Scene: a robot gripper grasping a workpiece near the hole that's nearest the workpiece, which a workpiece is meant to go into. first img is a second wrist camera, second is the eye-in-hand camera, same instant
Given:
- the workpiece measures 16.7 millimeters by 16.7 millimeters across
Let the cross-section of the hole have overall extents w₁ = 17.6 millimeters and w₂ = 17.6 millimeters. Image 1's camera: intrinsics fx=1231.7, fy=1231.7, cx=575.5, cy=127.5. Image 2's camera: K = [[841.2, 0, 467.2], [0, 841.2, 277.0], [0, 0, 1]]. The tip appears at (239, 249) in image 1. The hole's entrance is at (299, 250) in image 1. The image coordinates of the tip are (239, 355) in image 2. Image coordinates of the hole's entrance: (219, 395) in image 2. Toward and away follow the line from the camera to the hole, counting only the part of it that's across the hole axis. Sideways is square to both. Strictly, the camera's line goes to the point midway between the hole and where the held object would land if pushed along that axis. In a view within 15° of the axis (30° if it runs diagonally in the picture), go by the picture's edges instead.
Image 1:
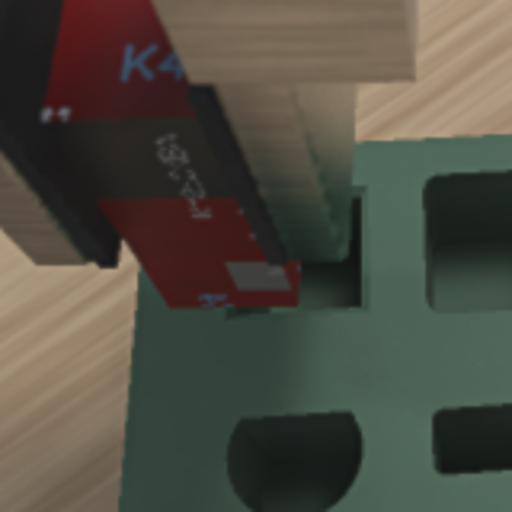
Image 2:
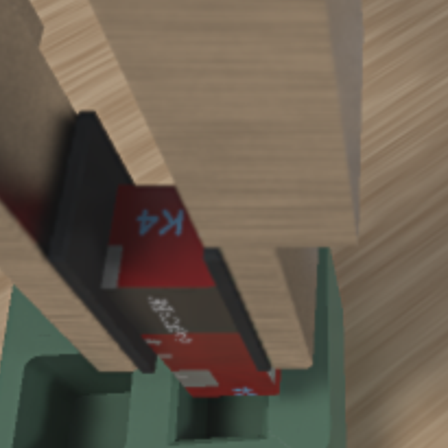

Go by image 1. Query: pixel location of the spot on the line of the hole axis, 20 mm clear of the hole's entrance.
(276, 192)
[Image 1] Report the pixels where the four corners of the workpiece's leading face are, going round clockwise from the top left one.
(184, 194), (306, 192), (298, 306), (169, 308)
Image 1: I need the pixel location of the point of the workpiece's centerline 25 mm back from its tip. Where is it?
(200, 165)
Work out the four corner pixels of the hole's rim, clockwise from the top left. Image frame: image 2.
(179, 358), (263, 352), (261, 433), (173, 439)
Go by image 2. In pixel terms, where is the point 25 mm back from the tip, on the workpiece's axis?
(210, 305)
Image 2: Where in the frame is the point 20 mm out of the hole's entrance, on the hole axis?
(196, 362)
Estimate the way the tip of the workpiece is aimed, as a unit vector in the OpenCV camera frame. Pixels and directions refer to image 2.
[-0.05, 0.42, 0.90]
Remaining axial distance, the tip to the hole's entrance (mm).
11.6 mm
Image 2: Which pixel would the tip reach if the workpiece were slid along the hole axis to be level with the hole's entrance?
(249, 374)
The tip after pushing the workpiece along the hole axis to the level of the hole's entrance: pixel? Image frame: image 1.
(255, 280)
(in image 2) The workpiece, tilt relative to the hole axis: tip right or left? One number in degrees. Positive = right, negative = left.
0
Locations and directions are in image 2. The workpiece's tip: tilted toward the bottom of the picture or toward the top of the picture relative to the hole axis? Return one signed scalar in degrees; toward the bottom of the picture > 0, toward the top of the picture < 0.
0
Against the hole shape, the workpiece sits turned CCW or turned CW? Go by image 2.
CW
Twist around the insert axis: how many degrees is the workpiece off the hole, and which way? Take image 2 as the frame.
3°, clockwise
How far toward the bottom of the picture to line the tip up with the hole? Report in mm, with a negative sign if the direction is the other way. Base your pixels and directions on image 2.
4.7
